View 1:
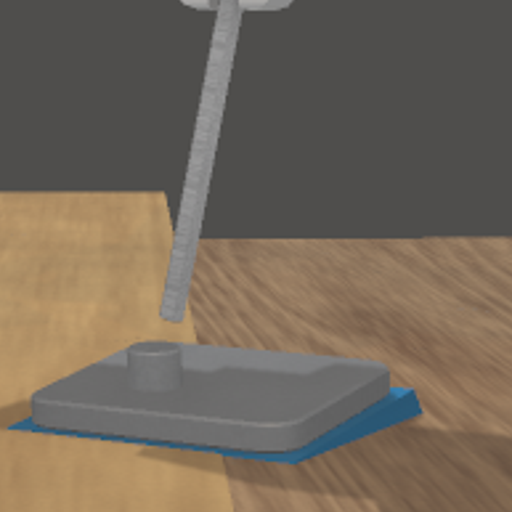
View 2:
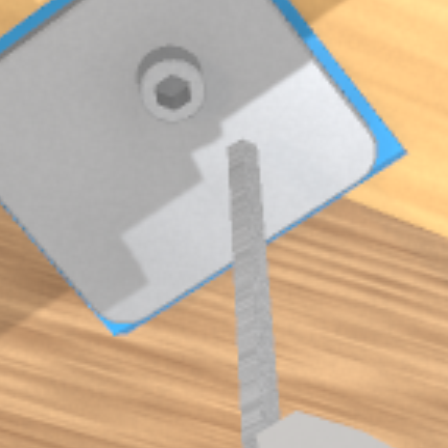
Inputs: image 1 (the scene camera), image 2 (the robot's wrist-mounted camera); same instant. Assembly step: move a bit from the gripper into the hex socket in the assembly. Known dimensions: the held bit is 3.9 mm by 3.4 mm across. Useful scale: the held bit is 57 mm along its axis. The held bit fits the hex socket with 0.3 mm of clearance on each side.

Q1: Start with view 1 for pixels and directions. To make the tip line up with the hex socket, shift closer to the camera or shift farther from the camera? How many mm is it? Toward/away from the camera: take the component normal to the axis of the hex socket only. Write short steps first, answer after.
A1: View 1: tip at [170, 319], hex socket at [153, 346]
View 2: tip at [242, 151], hex socket at [173, 92]
Let g be the gap along the axis, d the offset away from view 1's camera, and s the offset to the right in view 1
s ≈ 2.6 mm
In view 1 it looks 4.0 mm out along the axis: 0.97 g + 0.23 d = 4.0
In view 2 it looks 6.2 mm across the axis (right is positive): 0.78 d - 0.63 s = 6.2
Solving: g = 1.7 mm, d = 10.0 mm
Final answer: Closer, 10.0 mm
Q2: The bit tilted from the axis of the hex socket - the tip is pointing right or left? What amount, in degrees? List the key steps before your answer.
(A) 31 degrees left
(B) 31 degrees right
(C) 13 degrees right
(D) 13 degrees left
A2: Tip at [170, 319]
30 mm back along its center line: [208, 121]
If it were straight, that would be at [161, 119]
The difference has a component of 46.8 px right
At about 6.93 px/mm, that's 46.8 / 6.93 = 6.8 mm
Its rear end leans asin(6.8 / 30) = 13° that way, so its tip points left
Final answer: D
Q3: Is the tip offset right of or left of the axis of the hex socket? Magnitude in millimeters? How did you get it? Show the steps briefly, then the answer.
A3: Tip at [170, 319], hex socket at [153, 346]
Gap along the axis ≈ 1.6 mm
Pushed straight in, it lands at [171, 330]
Its miss has a component of 18.4 px right
Scale that way ≈ 6.93 px/mm
Offset = 18.4 / 6.93 = 2.7 mm
Final answer: Right, 2.7 mm
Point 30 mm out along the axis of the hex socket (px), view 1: [144, 142]
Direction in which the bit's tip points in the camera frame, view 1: [-0.16, 0.98, 0.14]
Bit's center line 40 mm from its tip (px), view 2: [259, 406]
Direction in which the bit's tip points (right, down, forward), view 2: [0.16, -0.51, 0.85]
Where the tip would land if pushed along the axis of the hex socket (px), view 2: [241, 146]
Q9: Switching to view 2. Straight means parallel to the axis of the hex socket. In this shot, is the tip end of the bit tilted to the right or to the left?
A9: It's tilted to the right.
